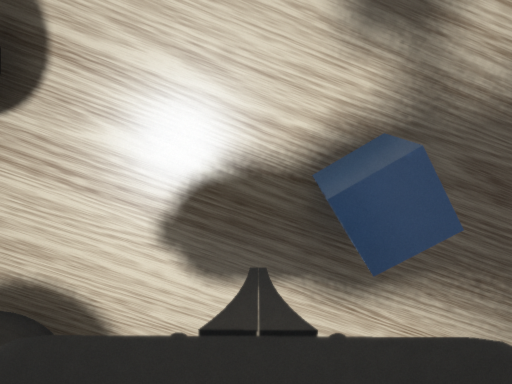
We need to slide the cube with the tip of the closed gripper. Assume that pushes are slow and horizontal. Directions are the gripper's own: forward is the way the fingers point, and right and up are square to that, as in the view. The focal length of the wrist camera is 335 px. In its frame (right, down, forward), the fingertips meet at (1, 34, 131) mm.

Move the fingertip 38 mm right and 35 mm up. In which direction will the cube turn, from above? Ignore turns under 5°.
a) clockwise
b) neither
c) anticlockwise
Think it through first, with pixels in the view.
The push goes from (258, 279) to (363, 195).
In the view, it goes mostly right.
The center of mass is at (379, 199). Projected to the push's height, it's at (390, 209).
The push's line passes above the center of mass.
Pushing right, above the center of mass, turns it clockwise.
Answer: a

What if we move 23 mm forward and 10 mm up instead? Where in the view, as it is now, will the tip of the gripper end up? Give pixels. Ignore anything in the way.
(258, 232)

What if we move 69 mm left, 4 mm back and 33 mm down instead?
(89, 356)

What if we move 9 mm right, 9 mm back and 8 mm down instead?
(283, 313)

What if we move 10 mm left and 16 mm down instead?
(234, 314)
